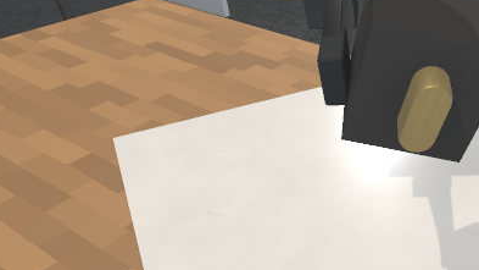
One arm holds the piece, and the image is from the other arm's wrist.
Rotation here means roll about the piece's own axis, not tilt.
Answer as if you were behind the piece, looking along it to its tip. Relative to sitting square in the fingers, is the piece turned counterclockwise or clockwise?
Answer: counterclockwise
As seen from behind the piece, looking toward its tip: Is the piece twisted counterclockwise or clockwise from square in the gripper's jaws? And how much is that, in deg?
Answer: 18 deg counterclockwise
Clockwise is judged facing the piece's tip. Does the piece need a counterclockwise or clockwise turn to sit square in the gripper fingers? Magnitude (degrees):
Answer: 18 deg counterclockwise
